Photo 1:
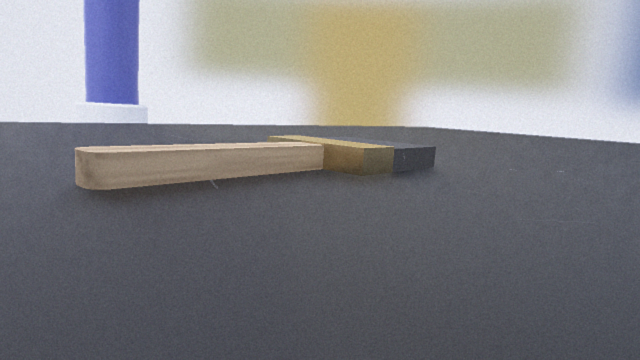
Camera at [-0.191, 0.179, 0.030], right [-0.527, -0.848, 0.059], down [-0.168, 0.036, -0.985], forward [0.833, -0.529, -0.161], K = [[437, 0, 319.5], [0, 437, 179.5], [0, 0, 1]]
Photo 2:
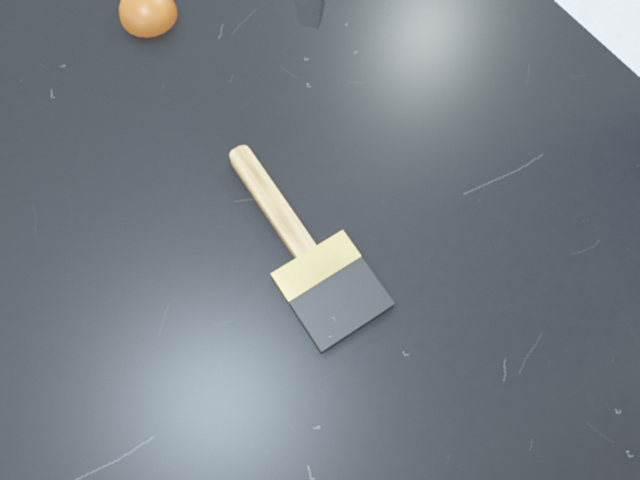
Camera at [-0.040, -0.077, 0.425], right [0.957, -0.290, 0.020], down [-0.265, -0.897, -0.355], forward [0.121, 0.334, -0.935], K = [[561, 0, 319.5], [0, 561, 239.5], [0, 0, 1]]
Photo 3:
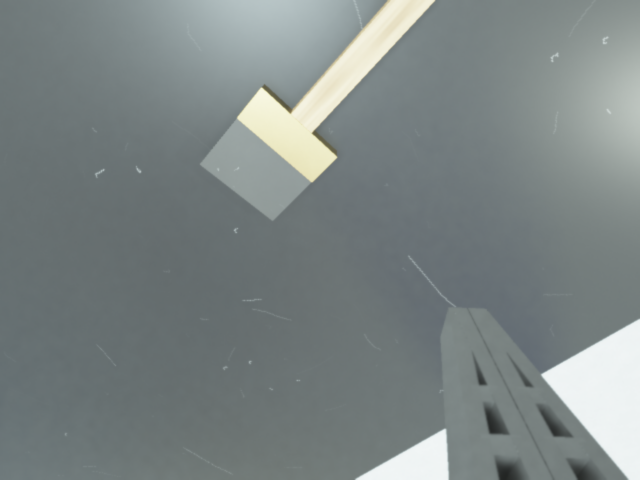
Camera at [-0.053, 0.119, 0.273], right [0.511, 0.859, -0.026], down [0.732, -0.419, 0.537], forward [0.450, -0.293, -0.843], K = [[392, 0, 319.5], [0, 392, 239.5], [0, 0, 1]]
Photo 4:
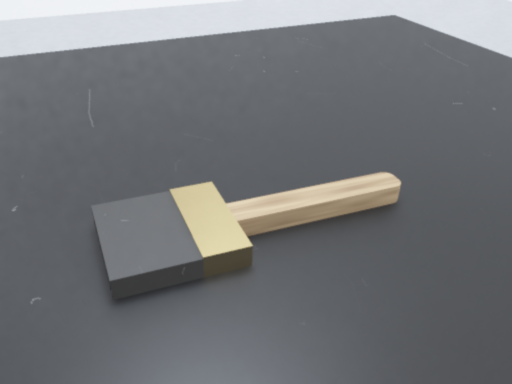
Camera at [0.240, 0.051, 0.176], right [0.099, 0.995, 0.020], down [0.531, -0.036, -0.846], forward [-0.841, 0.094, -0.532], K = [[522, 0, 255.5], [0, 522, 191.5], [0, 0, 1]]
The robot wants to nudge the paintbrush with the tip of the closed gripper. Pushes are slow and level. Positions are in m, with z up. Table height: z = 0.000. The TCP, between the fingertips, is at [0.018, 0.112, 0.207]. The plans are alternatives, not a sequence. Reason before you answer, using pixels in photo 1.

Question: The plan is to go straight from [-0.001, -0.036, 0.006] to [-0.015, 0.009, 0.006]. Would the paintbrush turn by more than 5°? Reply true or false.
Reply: Center of mass: [316, 154]
Path: [448, 155] to [410, 158]
Looking along the push, its line passes 0.030 m left of the center of mass.
Pushing on the left turns it clockwise.
Answer: true

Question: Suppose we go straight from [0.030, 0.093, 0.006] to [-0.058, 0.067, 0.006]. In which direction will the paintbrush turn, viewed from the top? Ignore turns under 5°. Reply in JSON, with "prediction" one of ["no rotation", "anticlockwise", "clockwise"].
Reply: Center of mass: [316, 154]
Path: [236, 148] to [379, 173]
Looking along the push, its line passes 0.025 m right of the center of mass.
Pushing on the right turns it counterclockwise.
Answer: {"prediction": "anticlockwise"}
